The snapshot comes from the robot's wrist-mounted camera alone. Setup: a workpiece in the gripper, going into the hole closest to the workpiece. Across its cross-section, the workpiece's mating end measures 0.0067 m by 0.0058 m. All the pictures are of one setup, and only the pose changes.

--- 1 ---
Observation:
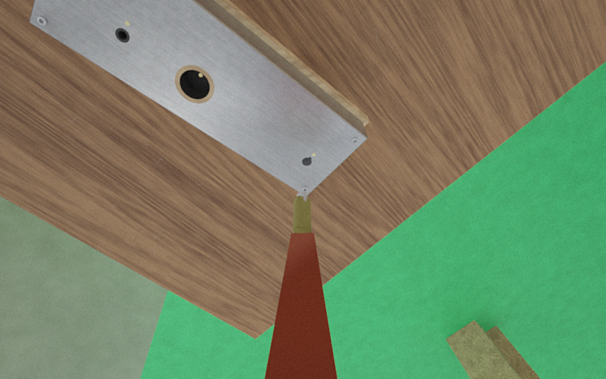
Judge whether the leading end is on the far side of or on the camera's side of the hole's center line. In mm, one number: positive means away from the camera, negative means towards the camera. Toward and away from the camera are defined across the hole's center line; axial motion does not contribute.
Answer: 3.8

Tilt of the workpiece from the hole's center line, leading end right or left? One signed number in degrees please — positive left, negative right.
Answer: 0

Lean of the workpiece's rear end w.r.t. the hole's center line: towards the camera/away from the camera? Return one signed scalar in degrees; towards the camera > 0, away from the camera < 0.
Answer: -2
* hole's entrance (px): (306,161)
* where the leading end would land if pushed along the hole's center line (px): (302,166)
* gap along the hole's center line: 28.5 mm

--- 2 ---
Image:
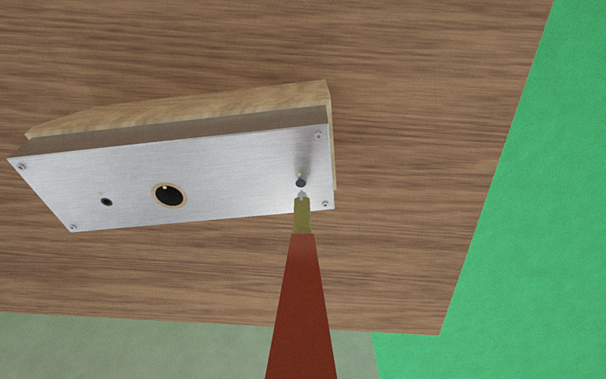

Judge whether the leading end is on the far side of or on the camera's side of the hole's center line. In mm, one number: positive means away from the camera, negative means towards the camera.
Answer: 4.5

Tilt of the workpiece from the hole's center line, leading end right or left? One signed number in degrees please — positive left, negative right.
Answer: 0

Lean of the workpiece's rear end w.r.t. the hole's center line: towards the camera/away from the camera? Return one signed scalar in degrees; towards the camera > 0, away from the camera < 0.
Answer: 0
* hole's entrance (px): (300,183)
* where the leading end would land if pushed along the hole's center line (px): (302,189)
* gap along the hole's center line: 4.8 mm

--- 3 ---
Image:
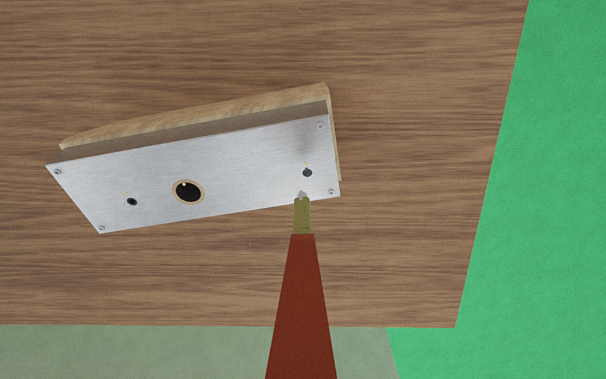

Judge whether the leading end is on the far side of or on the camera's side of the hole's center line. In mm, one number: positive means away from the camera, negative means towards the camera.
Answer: 0.6

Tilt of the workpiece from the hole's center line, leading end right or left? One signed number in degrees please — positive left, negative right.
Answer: -1

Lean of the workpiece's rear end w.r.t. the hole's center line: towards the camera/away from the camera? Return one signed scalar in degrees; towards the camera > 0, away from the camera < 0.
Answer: -3
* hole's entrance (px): (307,172)
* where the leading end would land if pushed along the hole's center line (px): (301,173)
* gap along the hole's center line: 21.3 mm

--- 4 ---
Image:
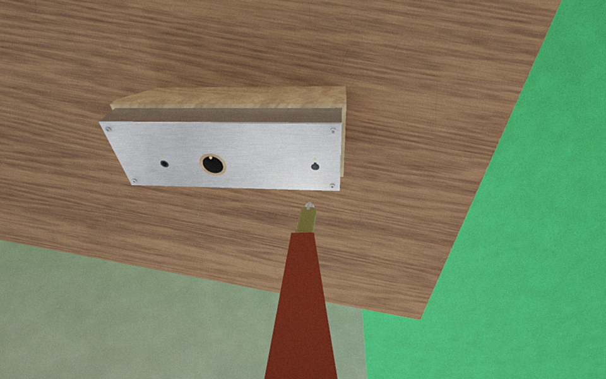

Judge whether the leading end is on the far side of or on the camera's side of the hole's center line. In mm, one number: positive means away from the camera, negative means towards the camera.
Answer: -10.0

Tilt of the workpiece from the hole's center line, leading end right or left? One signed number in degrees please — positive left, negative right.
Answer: -2

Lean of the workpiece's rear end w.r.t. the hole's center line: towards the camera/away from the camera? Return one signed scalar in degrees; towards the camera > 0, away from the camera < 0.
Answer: 13
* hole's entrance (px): (315,166)
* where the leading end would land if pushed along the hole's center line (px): (316,155)
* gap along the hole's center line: 52.8 mm
